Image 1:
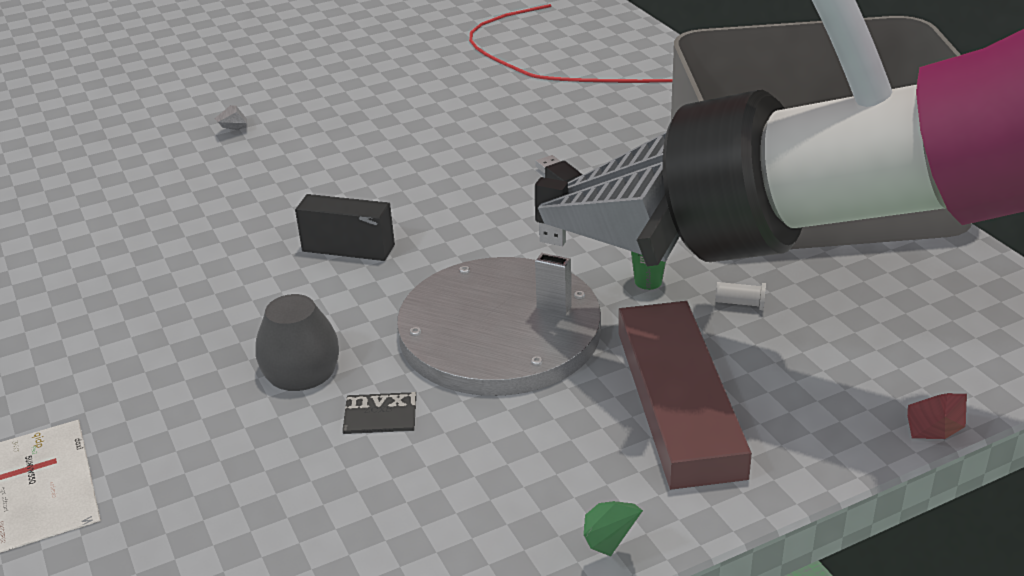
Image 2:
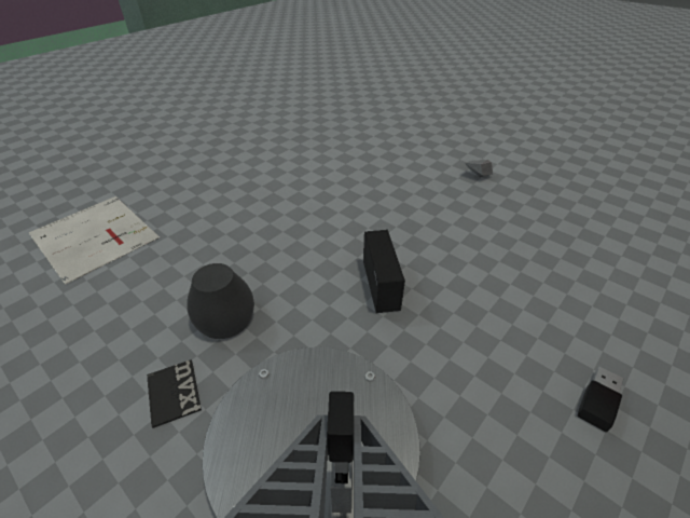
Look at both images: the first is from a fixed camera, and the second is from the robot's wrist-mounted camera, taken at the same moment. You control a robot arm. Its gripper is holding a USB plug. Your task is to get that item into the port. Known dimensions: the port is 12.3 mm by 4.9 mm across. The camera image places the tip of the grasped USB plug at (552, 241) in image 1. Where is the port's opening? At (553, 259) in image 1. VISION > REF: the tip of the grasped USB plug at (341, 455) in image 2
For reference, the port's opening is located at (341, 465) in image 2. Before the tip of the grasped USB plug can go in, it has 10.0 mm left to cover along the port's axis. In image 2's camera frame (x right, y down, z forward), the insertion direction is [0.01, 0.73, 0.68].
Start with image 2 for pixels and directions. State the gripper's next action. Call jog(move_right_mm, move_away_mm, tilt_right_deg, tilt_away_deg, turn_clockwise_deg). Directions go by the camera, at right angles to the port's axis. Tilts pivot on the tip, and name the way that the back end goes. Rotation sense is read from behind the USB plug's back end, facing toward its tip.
jog(0.0, 0.1, 0, 0, 0)
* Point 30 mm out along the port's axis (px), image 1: (551, 205)
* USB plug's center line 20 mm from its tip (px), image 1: (551, 206)
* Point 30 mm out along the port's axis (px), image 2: (341, 429)
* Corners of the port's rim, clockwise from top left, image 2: (336, 448), (348, 449), (348, 484), (334, 483)
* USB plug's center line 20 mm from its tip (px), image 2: (341, 430)
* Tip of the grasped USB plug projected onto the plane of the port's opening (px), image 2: (341, 466)
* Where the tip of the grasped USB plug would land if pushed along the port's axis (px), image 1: (553, 259)
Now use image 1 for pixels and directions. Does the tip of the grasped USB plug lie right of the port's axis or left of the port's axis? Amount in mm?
Right, 0.1 mm
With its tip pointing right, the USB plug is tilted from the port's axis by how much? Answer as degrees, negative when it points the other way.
0.0
